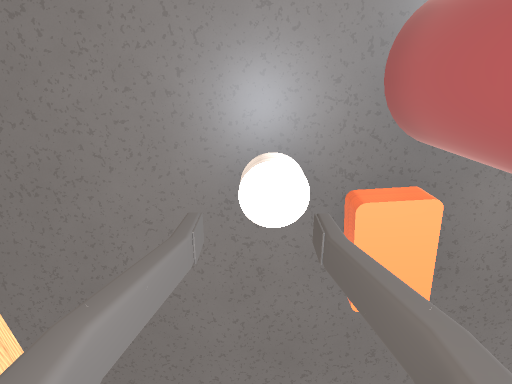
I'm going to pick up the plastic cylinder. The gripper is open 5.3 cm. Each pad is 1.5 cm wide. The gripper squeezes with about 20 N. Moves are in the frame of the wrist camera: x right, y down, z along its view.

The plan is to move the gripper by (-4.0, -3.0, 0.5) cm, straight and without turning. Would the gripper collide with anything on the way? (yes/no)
no
